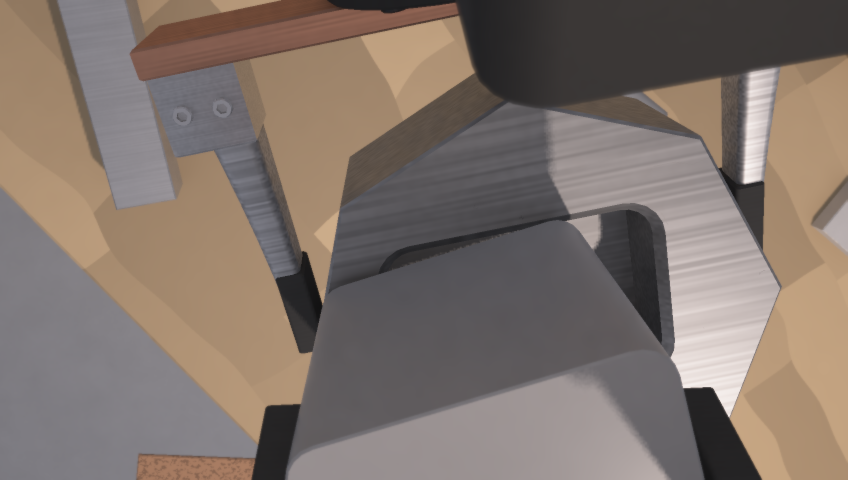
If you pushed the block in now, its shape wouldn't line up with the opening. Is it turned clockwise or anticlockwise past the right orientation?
It's turned anticlockwise past it.
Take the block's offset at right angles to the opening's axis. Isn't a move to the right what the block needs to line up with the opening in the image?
Yes
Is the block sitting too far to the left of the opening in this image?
Yes
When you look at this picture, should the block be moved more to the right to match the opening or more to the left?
right
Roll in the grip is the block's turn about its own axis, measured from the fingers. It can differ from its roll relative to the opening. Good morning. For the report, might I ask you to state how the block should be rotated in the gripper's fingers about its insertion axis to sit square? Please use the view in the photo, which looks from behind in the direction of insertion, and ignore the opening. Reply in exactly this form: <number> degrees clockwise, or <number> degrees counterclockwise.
16 degrees clockwise
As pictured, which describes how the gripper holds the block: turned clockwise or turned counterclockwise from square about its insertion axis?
It's held turned counterclockwise from square.
